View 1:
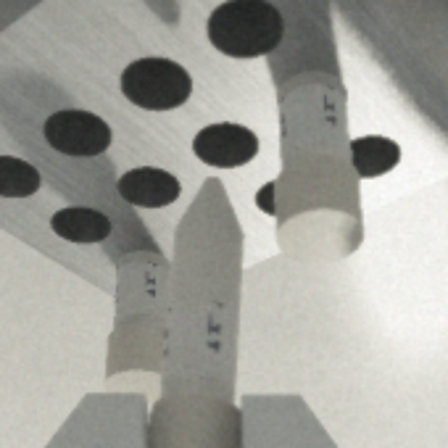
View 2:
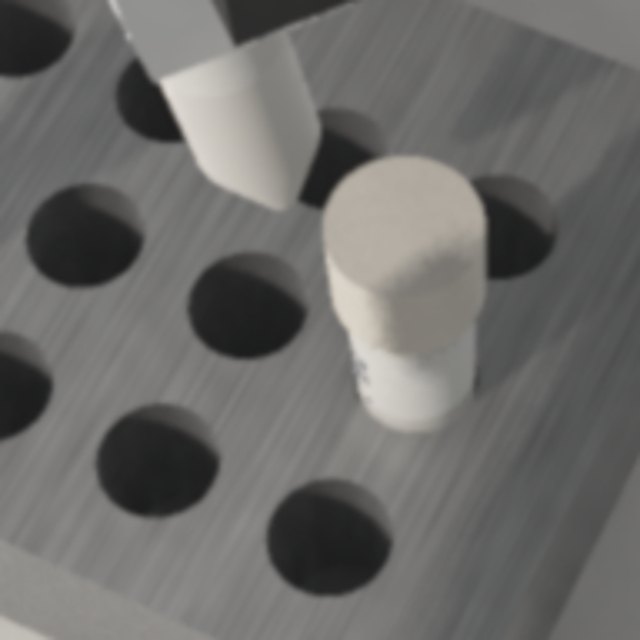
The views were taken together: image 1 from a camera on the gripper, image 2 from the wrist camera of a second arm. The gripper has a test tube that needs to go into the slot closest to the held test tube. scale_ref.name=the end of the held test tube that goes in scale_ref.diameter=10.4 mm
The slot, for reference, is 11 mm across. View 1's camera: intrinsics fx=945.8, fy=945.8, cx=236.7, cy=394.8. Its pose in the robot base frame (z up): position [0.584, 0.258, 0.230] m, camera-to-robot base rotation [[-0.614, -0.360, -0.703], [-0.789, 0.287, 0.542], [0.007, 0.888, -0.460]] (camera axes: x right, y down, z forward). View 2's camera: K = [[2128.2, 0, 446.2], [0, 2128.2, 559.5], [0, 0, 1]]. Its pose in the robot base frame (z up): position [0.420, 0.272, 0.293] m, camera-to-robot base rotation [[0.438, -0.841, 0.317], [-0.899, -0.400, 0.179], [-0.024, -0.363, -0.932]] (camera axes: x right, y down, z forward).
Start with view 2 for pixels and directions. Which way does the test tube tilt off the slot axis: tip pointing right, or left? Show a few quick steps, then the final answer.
Tip at (281, 196)
10 mm back along its center line: (255, 132)
If it were straight, that would be at (269, 132)
The difference has a component of 14.5 px left
At about 12.43 px/mm, that's 14.5 / 12.43 = 1.2 mm
Its back end leans asin(1.2 / 10) = 7° that way, so its tip points right
=> right

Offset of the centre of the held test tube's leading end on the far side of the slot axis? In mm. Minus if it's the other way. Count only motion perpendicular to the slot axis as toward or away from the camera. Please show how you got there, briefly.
View 2: tip at (281, 196), slot at (248, 305)
View 1: tip at (213, 180), slot at (226, 145)
Let g be the gap along the axis, d the offset away from view 2's camera, and s the offset to the right in view 2
s ≈ 4.8 mm
In view 2 it looks 8.3 mm out along the axis: 0.48 g + 0.88 d - 0.02 s = 8.3
In view 1 it looks 5.1 mm out along the axis: 0.74 g - 0.16 d - 0.65 s = 5.1
Solving: g = 11.8 mm, d = 3.1 mm
=> 3.1
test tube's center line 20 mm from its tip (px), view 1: (204, 299)
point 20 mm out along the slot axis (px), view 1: (226, 246)
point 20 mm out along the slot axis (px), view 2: (220, 187)
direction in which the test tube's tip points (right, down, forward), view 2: [0.14, 0.37, 0.92]
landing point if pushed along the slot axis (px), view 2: (294, 265)
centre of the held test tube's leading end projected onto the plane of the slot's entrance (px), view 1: (213, 122)
